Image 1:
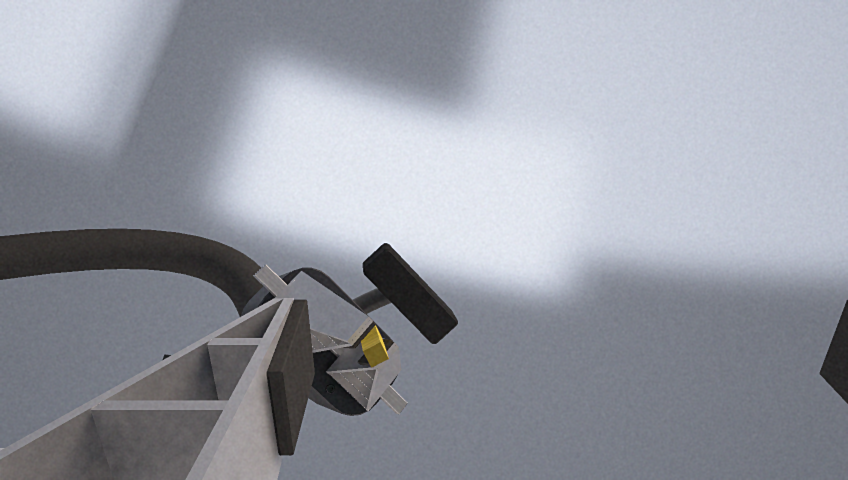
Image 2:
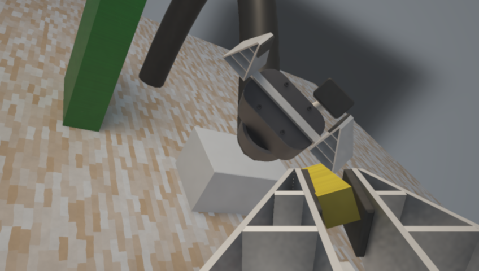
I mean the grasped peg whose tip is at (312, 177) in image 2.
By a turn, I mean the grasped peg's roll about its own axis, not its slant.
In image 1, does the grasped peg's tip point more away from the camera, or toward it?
toward
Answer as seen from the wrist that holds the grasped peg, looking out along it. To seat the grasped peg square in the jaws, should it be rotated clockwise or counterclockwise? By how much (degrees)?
17 degrees clockwise
